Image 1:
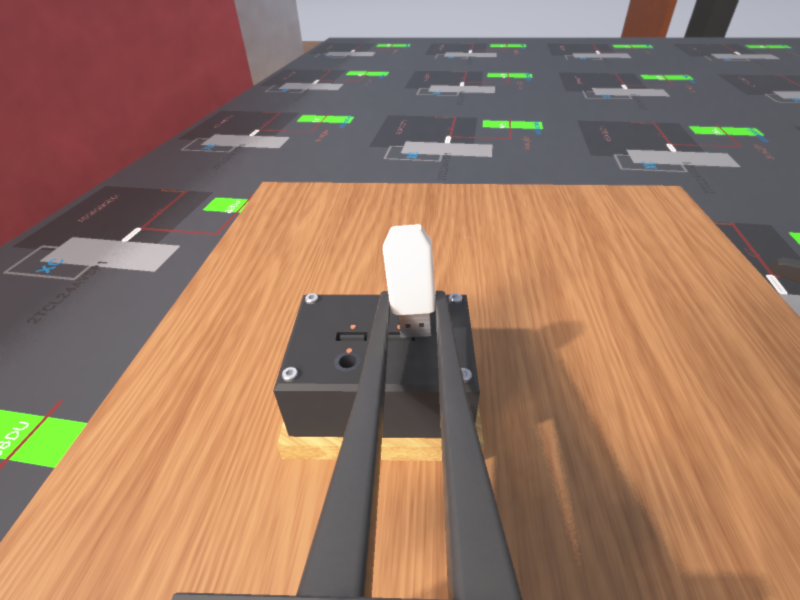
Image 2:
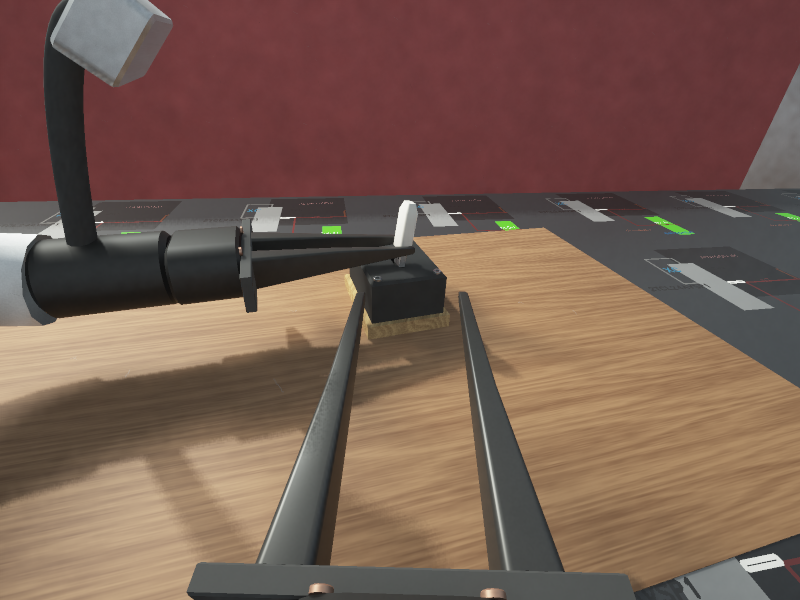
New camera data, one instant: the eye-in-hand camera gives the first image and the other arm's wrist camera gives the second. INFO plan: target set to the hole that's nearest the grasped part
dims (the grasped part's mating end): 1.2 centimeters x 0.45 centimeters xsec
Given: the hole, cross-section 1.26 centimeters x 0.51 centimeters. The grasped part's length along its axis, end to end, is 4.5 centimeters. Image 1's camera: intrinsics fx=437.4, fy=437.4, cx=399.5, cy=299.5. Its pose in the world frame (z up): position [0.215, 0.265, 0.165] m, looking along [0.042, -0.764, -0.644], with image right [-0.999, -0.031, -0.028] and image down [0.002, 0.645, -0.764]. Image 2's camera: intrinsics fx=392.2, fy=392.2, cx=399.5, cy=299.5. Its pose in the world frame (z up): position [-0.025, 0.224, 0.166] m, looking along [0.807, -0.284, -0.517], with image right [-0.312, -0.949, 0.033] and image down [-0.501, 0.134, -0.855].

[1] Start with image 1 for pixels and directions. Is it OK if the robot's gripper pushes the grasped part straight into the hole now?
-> Not yet. Tilt the grasped part's upper end 4.0° right and 9.6° closer to the camera, pivoting on its lower end. Move the grasped part 6.6 mm left. Then slide it straight in.
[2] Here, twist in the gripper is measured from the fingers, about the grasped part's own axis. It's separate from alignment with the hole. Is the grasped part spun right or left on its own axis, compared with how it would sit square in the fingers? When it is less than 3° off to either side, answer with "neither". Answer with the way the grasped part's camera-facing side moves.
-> neither
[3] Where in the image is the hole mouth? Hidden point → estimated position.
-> [399, 336]
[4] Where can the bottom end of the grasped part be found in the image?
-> [416, 334]
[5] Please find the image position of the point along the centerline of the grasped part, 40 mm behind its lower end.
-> [407, 240]
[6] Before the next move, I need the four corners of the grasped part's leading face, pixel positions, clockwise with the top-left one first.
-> [401, 331], [431, 330], [431, 336], [400, 338]
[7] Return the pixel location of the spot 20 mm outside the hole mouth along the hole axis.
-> [397, 297]
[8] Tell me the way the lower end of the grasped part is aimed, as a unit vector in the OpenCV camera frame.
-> [0.10, 0.86, 0.51]
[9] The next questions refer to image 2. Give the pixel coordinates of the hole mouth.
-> [395, 261]
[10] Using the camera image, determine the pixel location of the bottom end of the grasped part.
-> [399, 264]
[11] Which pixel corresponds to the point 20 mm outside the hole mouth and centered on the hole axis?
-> [396, 236]
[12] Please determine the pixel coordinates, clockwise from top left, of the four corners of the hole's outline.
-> [389, 258], [396, 257], [401, 264], [395, 265]
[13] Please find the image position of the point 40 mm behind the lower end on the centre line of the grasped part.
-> [408, 209]
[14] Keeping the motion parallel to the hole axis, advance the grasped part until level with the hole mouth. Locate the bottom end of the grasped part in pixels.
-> [399, 265]
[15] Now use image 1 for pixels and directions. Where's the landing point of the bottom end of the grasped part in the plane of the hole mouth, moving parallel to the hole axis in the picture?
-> [416, 335]
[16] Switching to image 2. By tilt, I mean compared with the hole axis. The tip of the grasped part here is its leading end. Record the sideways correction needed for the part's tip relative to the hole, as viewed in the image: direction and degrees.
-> Right, 7.5°
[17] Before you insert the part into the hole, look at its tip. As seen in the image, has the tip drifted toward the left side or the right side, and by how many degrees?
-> The left side, 7.5 degrees
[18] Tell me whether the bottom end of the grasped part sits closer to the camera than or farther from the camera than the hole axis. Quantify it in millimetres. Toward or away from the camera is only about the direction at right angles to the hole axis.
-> Closer, 6.1 mm
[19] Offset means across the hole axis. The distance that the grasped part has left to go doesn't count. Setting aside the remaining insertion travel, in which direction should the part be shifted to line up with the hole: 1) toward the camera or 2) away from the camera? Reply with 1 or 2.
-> 2
